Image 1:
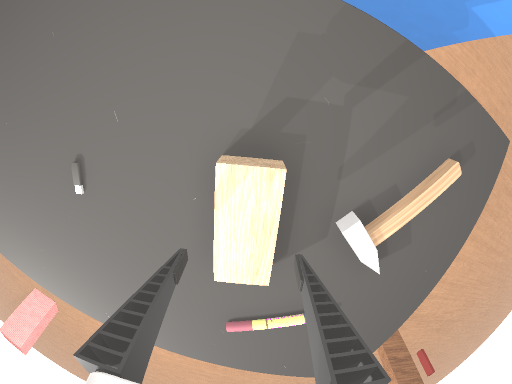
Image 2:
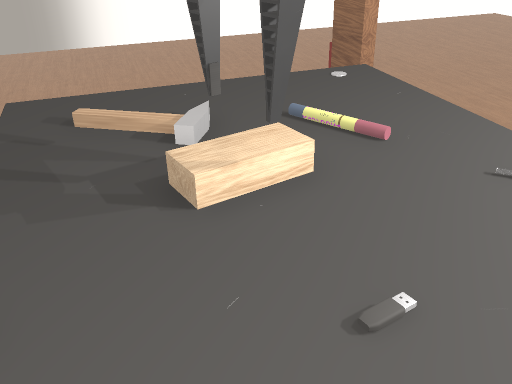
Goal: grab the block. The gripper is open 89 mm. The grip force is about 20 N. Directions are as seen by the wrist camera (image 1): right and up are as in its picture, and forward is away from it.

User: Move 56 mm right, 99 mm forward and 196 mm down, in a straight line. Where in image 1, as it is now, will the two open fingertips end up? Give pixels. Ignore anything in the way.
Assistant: (254, 359) and (313, 357)

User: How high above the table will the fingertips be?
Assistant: 48 mm

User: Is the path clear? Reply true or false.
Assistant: true
